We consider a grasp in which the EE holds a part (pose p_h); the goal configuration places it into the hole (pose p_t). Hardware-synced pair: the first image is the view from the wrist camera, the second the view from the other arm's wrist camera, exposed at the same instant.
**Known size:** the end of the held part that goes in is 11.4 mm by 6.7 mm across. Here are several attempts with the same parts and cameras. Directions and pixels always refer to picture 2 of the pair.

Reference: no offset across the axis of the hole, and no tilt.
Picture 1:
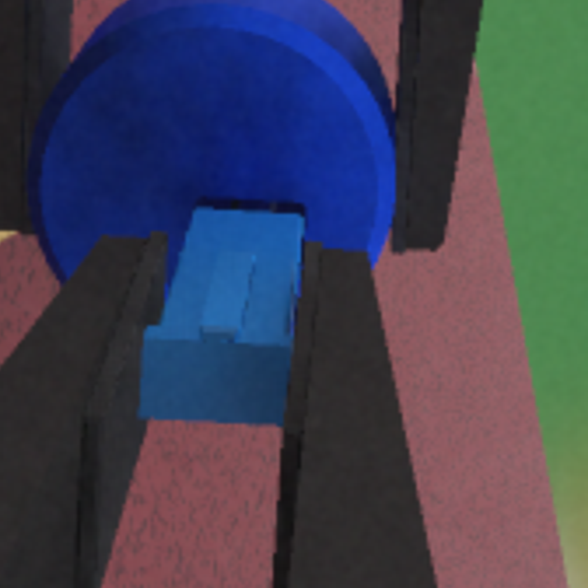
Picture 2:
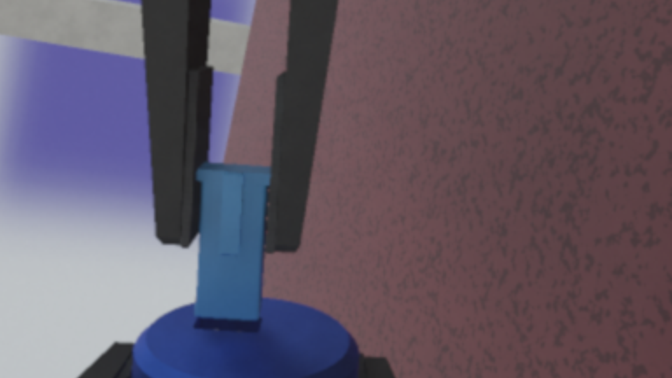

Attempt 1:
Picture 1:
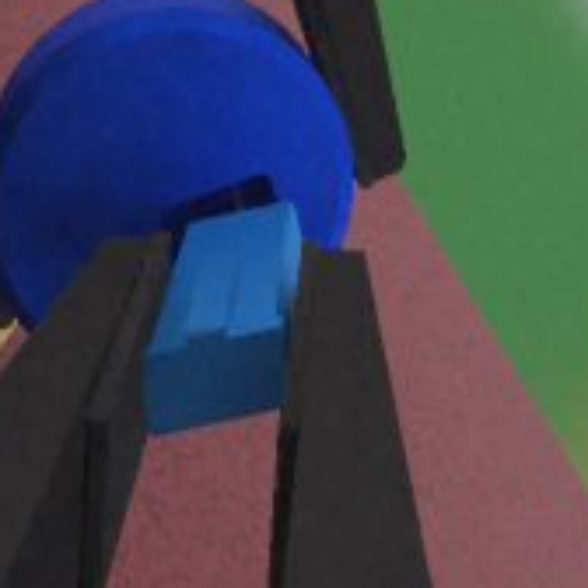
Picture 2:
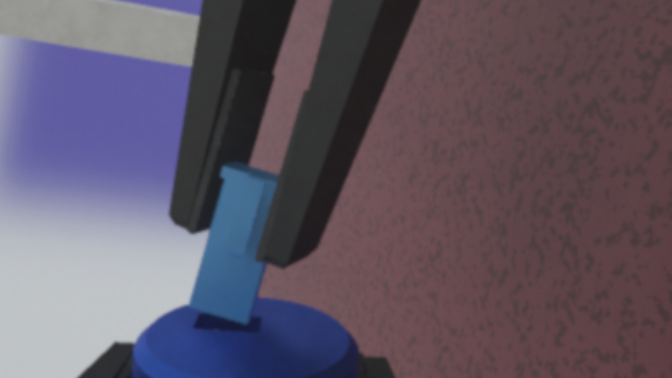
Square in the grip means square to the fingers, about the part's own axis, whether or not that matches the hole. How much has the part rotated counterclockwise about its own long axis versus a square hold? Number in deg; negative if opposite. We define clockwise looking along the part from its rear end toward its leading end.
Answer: +16
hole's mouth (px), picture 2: (228, 322)

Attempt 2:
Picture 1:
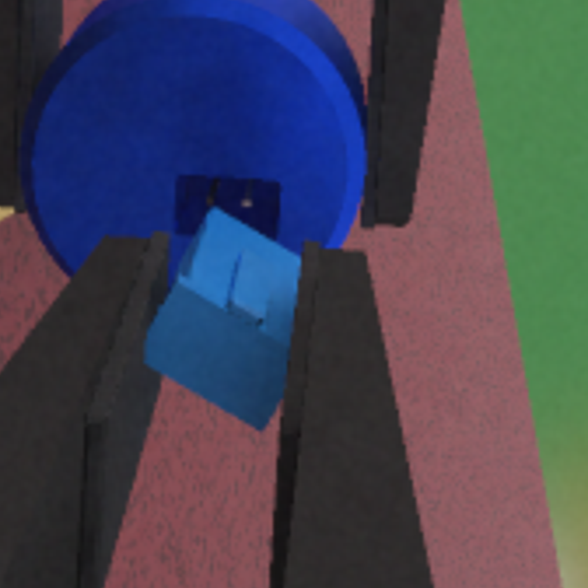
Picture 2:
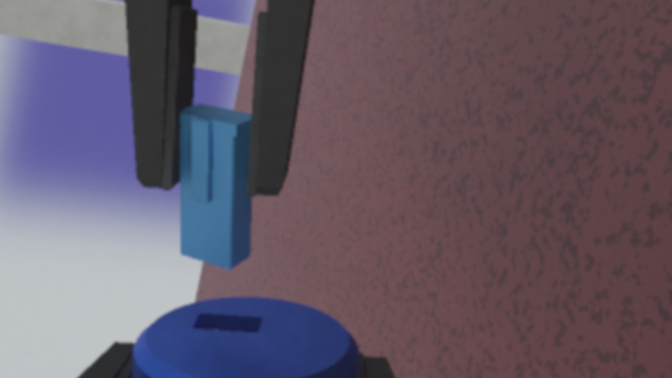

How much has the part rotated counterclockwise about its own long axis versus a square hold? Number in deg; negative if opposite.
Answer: -27
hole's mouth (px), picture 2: (228, 322)

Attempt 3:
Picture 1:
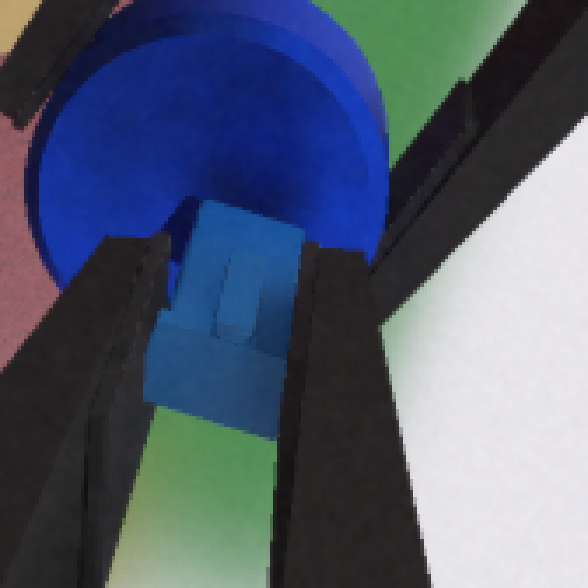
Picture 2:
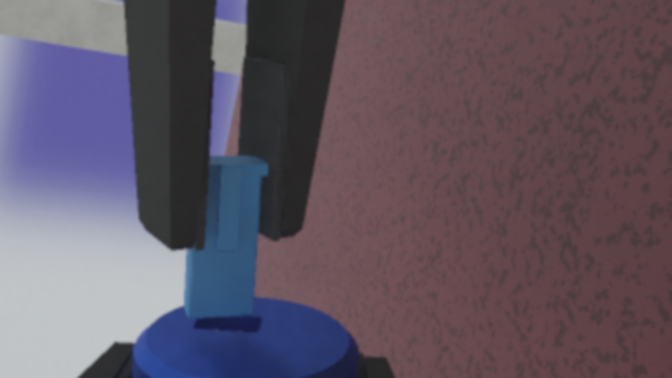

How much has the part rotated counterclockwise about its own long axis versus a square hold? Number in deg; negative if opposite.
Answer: -15
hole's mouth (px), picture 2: (228, 322)

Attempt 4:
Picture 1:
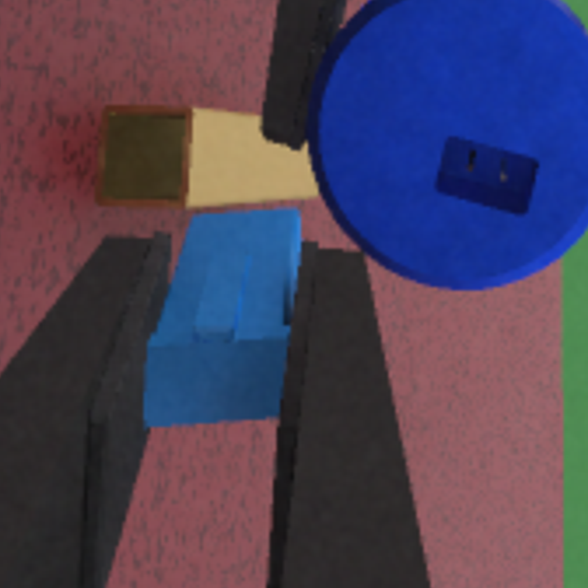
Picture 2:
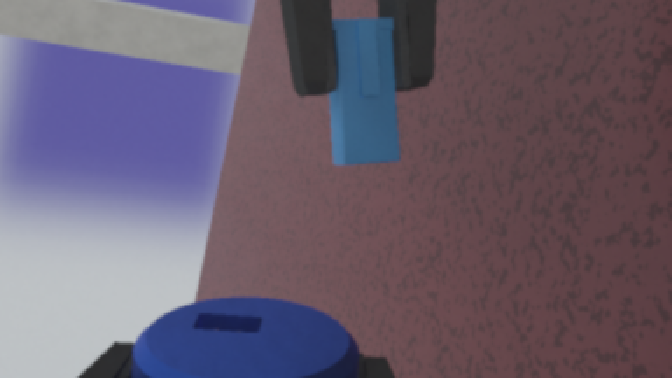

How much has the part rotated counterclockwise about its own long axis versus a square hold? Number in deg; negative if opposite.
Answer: +8
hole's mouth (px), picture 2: (228, 322)
